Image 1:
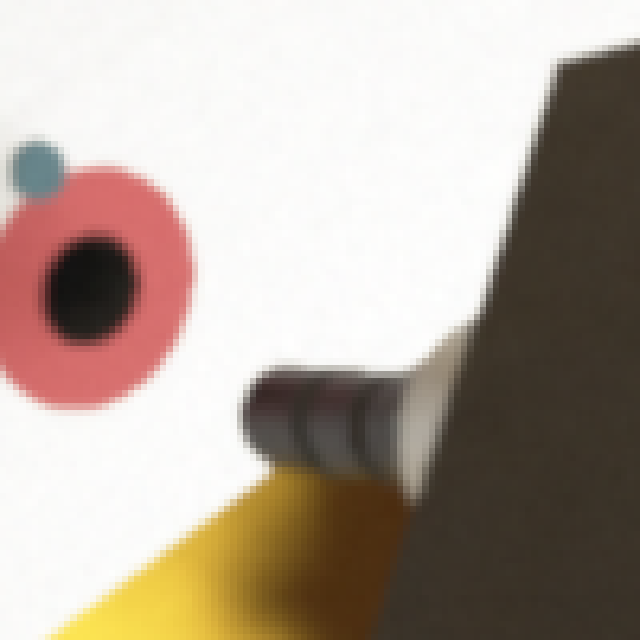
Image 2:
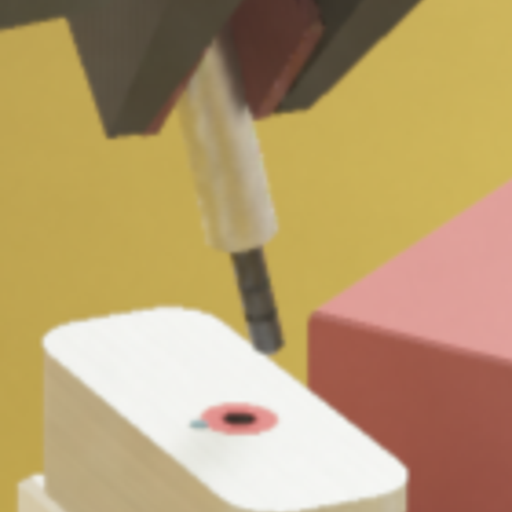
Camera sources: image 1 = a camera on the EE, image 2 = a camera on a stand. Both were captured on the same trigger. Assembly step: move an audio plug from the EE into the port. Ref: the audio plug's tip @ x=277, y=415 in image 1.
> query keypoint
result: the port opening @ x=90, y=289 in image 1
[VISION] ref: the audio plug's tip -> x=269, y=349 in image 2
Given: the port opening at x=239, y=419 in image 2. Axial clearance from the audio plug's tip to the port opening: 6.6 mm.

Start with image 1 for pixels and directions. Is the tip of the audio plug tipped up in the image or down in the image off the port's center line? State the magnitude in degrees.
9° down
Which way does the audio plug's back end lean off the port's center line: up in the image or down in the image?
Up
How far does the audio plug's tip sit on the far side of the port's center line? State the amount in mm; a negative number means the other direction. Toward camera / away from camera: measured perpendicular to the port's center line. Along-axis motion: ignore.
4.1
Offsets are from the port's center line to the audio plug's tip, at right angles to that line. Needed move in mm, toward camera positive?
4.1 mm
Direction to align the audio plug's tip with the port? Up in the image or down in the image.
Up
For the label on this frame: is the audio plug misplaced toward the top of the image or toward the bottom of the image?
Bottom
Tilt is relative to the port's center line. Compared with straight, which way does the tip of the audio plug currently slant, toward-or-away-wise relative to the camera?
Away from the camera
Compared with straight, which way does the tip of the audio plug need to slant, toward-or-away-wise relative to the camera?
Toward the camera
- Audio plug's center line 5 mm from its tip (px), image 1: x=353, y=422
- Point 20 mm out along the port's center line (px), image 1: x=461, y=440
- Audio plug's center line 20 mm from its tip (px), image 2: x=230, y=183
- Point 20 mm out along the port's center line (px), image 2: x=242, y=240
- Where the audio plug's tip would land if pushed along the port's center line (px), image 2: x=268, y=407
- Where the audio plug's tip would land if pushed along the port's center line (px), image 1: x=166, y=368
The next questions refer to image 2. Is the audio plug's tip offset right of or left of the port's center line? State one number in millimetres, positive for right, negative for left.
3.0
